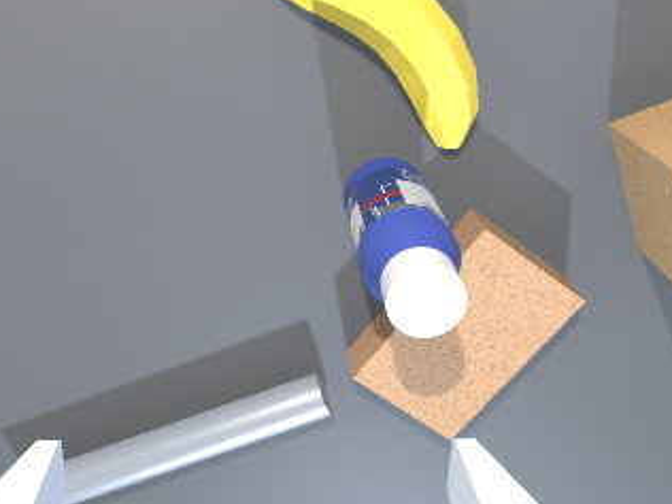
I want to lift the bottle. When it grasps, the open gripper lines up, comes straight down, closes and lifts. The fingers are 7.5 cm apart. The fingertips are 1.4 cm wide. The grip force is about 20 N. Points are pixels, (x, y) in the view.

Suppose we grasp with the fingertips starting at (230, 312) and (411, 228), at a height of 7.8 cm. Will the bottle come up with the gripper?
No.
